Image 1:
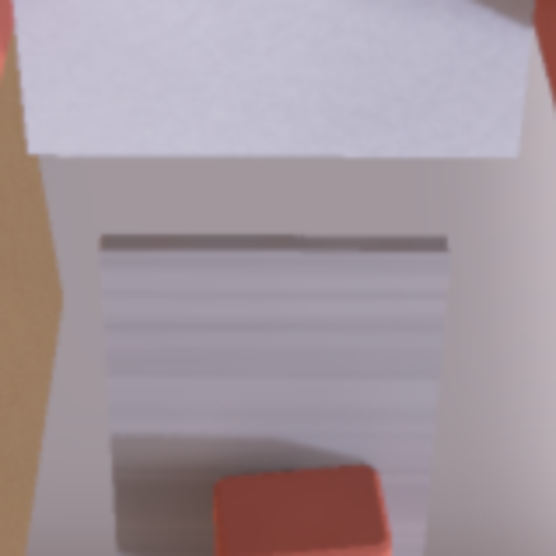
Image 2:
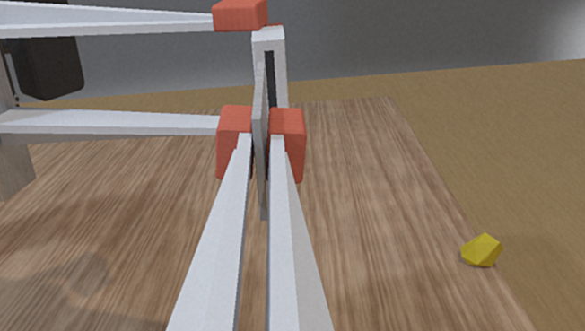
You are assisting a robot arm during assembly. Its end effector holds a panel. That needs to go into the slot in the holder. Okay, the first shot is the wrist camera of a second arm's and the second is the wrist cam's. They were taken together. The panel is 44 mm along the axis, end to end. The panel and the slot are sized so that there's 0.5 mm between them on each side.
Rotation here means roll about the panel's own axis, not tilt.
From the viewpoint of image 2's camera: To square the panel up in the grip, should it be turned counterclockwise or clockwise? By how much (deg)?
6° clockwise

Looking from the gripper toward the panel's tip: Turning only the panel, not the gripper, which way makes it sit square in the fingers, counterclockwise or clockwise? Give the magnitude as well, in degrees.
6° clockwise
